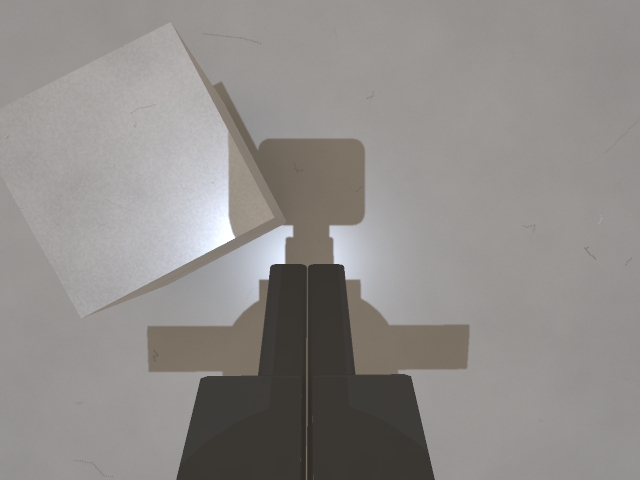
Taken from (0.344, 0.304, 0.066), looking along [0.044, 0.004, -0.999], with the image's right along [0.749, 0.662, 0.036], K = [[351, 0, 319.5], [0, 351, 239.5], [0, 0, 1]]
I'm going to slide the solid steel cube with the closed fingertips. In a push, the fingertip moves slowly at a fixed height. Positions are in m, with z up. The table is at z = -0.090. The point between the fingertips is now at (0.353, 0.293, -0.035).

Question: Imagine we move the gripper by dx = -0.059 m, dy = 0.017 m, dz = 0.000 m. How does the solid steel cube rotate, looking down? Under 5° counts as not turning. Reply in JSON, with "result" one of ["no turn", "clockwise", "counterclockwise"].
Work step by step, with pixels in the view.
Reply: The push goes from (307, 279) to (191, 97).
In the view, it goes mostly up.
The center of mass is at (168, 185). Projected to the push's height, it's at (133, 173).
The push's line passes right of the center of mass.
Pushing up, right of the center of mass, turns it counterclockwise.
Answer: {"result": "counterclockwise"}

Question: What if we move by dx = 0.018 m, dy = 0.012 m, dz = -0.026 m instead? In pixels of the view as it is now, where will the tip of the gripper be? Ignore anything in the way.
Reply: (367, 276)

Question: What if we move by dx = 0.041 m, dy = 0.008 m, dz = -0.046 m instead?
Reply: (392, 313)

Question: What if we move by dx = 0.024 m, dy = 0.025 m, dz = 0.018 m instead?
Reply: (451, 277)

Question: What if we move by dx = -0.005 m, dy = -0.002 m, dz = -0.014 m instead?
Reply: (290, 268)

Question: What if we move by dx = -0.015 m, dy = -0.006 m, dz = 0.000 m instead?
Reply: (253, 259)

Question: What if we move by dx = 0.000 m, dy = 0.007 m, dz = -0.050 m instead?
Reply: (318, 251)

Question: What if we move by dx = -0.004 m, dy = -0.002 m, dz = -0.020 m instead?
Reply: (294, 267)
